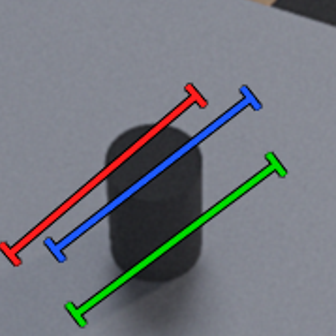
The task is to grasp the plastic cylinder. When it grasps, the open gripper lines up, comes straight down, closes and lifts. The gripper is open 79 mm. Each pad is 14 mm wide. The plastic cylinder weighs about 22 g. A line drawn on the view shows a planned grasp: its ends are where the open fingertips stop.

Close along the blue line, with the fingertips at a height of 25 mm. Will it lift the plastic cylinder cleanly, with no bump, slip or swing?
Yes
